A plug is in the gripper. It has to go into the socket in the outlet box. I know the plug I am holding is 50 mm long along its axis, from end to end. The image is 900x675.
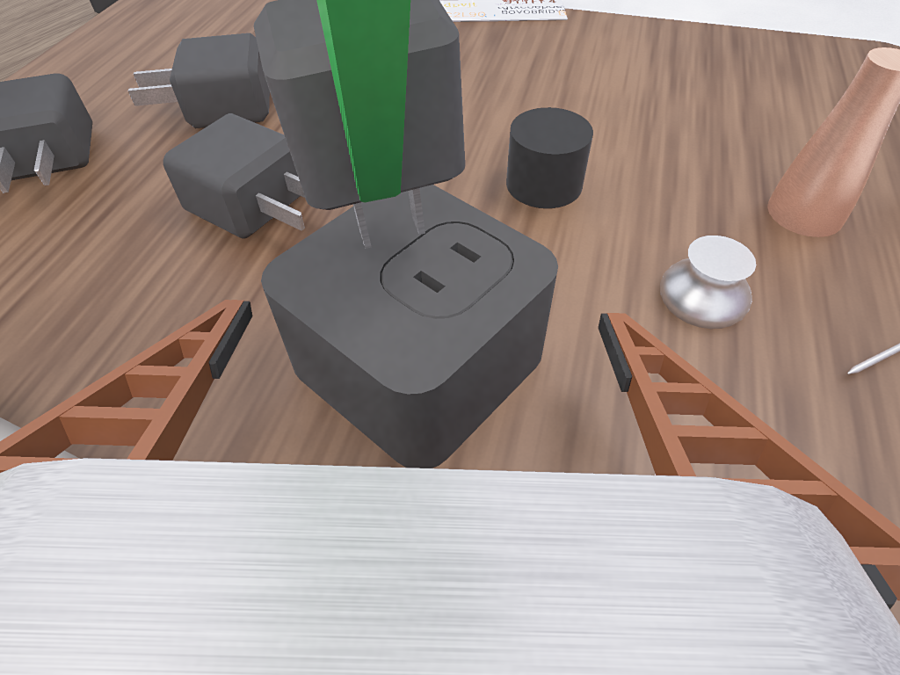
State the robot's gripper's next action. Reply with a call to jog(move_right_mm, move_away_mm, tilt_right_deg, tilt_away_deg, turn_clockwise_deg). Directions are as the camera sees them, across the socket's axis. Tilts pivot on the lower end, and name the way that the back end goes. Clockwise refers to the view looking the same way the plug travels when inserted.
jog(12.2, -6.8, 3, 2, -32)
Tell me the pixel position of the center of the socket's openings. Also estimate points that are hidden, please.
[447, 266]
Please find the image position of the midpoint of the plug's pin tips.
[392, 233]
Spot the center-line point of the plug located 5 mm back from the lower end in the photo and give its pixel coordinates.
[389, 216]
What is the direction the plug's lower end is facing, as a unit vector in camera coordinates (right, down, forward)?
[0.06, 0.59, 0.81]
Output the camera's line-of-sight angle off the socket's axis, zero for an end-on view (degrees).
45°
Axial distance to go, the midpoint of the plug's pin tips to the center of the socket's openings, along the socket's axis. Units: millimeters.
5.3 mm
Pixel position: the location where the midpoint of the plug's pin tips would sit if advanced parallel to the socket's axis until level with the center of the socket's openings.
[394, 249]
